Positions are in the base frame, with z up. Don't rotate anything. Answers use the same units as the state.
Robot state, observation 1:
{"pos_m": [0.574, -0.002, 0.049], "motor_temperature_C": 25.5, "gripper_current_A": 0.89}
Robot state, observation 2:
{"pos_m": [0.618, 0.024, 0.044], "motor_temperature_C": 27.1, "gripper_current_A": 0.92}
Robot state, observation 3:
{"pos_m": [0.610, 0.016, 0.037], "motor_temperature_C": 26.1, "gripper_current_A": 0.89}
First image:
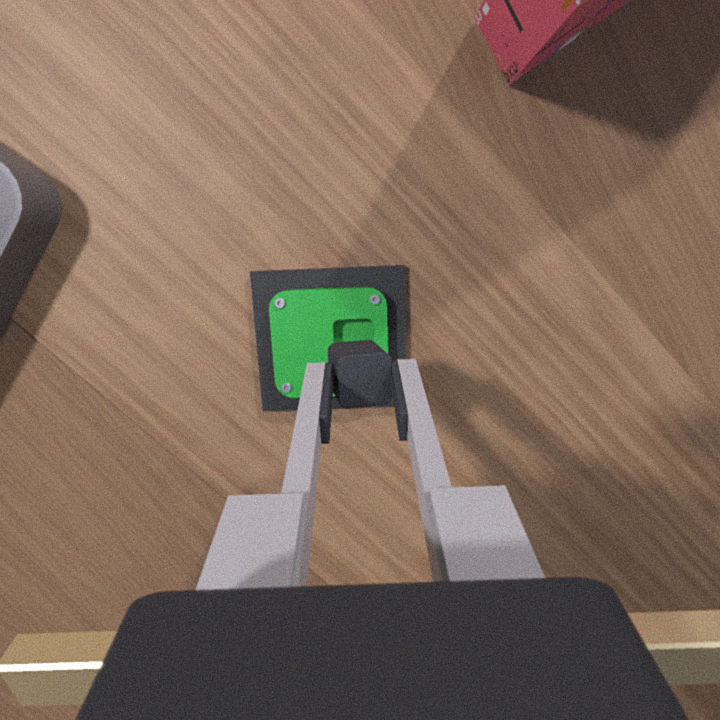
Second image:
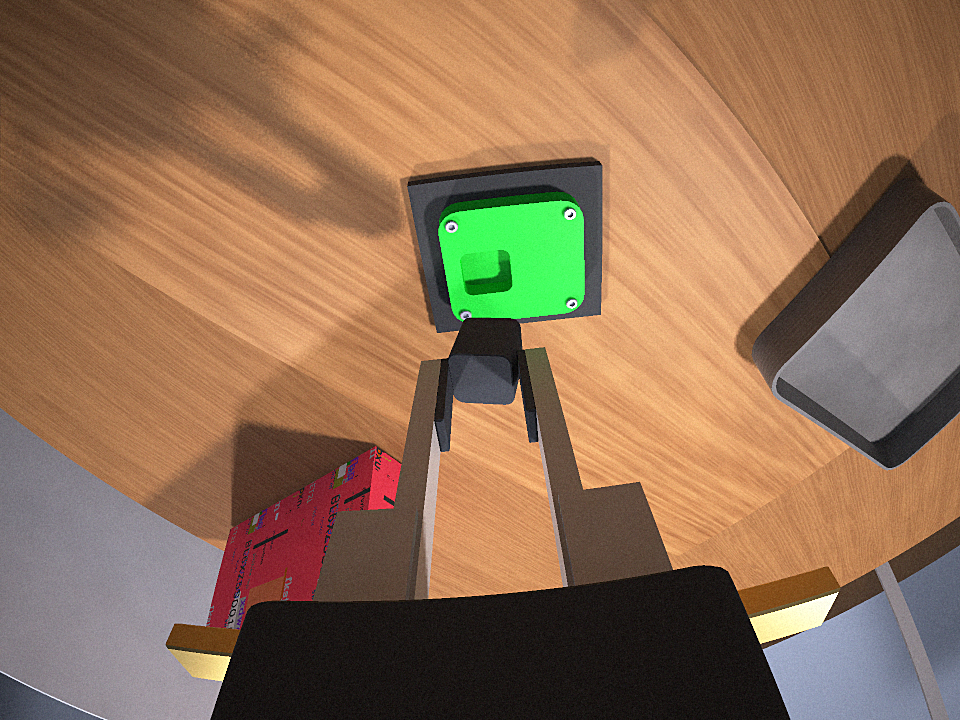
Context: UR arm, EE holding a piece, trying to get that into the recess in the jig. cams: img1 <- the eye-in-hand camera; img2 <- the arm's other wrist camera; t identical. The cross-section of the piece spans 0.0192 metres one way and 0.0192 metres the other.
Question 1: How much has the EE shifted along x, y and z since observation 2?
[-0.008, -0.008, -0.007]

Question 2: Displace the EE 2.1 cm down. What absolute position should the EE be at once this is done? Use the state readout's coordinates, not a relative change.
[0.610, 0.016, 0.016]

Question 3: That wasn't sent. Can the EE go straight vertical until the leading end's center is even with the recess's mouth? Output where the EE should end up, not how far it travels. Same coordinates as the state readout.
[0.610, 0.016, -0.010]

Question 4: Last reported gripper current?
0.89 A
